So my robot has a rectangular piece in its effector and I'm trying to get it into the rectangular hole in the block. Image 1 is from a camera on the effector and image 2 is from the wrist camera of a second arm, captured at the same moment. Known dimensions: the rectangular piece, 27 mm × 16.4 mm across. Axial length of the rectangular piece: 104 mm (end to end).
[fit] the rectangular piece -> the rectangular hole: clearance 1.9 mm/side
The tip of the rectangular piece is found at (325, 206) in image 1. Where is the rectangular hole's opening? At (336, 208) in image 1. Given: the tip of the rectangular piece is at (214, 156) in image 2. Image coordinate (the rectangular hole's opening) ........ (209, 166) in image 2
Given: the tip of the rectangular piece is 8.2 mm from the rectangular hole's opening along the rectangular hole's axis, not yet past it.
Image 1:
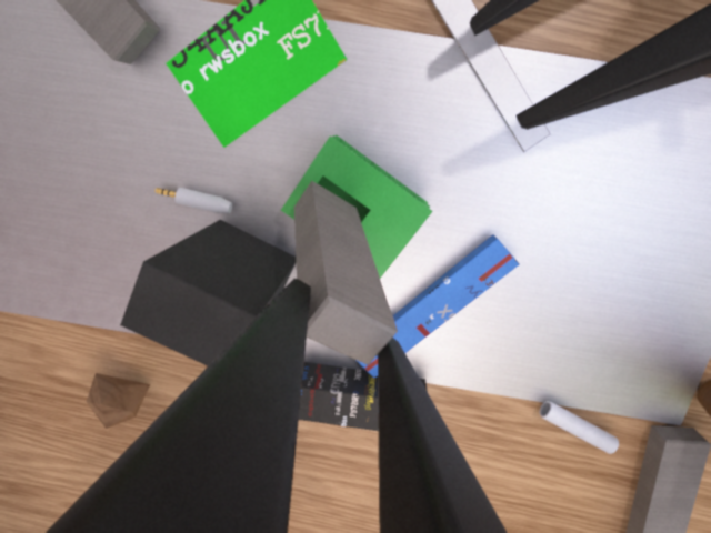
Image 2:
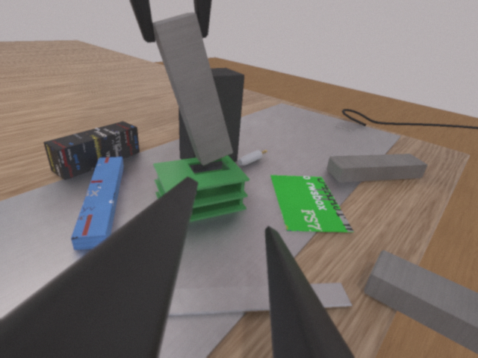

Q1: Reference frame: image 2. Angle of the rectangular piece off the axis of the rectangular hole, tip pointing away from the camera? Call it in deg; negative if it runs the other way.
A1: 2.5

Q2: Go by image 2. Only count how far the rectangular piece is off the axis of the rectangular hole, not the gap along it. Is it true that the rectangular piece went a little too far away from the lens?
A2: Yes

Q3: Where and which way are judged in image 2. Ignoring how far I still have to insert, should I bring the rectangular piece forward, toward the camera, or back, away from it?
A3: I should bring it forward.

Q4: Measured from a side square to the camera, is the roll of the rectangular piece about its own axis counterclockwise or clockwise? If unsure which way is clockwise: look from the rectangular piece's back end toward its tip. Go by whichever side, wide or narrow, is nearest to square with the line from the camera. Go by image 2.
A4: counterclockwise

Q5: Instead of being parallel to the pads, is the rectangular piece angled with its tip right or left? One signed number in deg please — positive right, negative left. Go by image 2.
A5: 10.7

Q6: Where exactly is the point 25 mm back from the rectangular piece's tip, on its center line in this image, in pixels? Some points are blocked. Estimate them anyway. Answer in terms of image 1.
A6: (329, 227)

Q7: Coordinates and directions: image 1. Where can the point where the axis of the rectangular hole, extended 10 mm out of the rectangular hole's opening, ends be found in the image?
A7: (334, 211)

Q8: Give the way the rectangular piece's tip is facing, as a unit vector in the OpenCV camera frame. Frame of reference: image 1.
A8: [-0.13, -0.50, 0.86]

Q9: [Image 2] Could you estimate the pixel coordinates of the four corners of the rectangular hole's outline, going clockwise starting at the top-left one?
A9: (187, 163), (221, 158), (230, 169), (195, 175)

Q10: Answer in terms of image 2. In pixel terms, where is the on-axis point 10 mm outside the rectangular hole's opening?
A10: (209, 155)

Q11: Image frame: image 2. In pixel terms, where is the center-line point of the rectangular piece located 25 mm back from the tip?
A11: (206, 129)

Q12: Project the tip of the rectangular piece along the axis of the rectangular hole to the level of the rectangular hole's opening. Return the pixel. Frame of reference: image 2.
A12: (214, 165)

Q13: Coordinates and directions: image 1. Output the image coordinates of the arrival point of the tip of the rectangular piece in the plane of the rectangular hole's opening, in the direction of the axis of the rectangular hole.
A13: (327, 203)
